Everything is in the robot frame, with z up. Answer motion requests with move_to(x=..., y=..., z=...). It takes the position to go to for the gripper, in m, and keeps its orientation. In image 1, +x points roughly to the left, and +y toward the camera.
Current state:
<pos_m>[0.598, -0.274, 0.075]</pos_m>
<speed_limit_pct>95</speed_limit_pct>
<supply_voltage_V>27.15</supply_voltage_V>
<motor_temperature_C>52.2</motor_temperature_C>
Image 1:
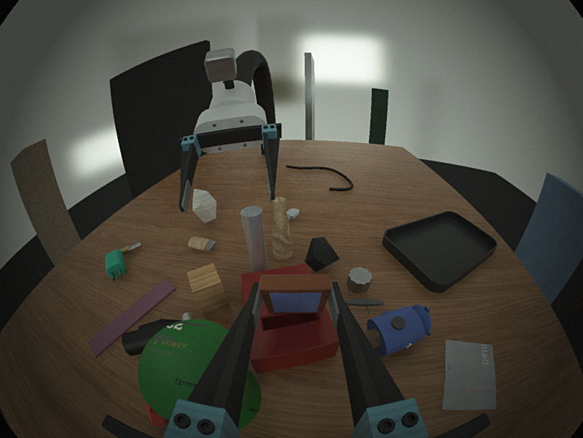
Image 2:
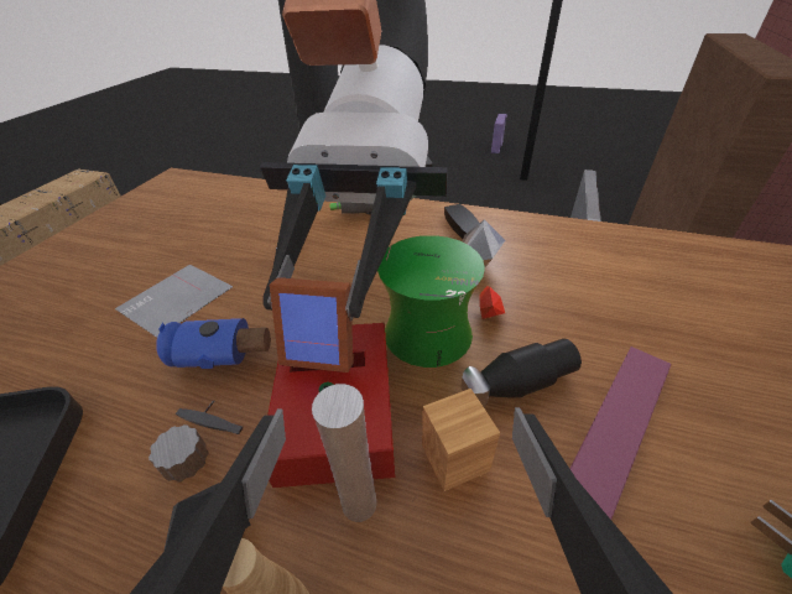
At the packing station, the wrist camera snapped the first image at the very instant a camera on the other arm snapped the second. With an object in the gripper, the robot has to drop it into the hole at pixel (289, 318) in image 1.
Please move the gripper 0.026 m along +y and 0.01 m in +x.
move_to(x=0.608, y=-0.248, z=0.075)

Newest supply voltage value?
27.15 V
